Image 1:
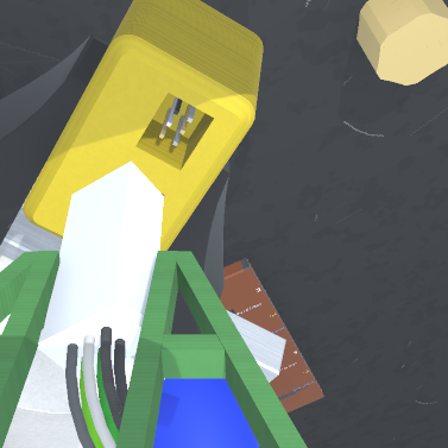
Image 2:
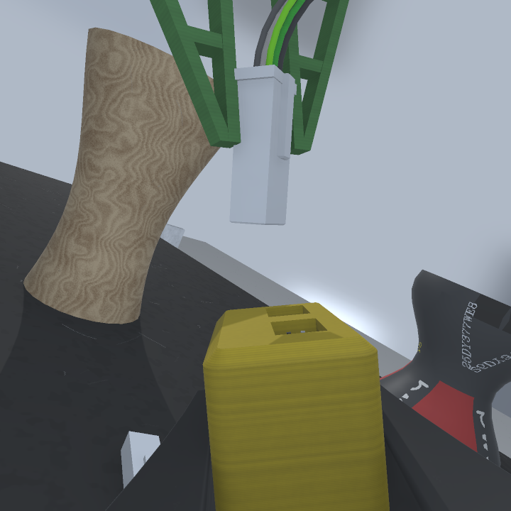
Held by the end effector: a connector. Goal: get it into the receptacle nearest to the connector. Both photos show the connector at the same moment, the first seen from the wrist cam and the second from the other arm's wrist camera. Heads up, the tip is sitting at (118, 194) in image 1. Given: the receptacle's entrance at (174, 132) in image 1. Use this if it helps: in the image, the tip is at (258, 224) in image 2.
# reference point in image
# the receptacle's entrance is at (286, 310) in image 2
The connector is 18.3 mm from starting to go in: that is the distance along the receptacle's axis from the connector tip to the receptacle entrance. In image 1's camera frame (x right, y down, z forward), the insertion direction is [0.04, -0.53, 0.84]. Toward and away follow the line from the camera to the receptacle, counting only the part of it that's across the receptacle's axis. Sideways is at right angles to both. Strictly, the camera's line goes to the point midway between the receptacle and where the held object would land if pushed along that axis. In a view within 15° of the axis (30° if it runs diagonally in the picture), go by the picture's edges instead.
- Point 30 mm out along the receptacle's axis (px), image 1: (143, 237)
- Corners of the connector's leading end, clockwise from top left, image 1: (72, 193), (131, 159), (164, 194), (106, 226)
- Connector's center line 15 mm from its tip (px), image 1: (107, 266)
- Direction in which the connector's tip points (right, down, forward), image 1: [-0.05, -0.64, 0.77]
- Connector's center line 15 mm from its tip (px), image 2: (262, 147)
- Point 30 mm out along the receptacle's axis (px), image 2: (274, 166)
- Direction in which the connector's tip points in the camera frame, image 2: [-0.06, 0.99, 0.09]
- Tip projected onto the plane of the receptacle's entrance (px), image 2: (266, 315)
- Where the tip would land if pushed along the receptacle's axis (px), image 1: (139, 135)

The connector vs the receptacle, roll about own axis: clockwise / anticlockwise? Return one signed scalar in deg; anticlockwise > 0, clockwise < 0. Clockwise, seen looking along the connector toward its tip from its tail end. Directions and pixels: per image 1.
-26.4

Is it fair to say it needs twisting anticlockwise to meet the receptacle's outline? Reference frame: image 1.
Yes

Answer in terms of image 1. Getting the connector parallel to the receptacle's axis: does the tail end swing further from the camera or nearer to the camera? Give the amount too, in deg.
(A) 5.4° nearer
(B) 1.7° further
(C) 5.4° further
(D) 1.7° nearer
A

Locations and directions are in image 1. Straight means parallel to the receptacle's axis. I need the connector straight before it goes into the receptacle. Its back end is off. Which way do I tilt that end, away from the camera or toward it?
Toward the camera.

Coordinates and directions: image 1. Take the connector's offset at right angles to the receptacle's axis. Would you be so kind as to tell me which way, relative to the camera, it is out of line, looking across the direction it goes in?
Away from the camera

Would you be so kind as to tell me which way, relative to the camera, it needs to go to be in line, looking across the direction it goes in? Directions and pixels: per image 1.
Toward the camera

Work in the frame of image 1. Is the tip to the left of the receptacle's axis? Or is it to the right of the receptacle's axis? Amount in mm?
5.1 mm left

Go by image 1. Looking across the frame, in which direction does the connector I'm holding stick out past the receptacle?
To the left.

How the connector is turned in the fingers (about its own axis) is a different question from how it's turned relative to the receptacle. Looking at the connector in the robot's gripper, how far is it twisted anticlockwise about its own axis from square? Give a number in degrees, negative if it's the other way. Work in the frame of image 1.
31.9

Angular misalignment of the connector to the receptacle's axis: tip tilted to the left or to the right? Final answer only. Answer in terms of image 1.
Left

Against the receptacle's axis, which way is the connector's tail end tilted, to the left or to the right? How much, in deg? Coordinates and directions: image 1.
7.0° right

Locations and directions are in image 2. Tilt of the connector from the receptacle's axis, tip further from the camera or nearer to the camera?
Further

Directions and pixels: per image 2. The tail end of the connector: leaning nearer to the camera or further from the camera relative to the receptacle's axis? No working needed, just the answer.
Nearer
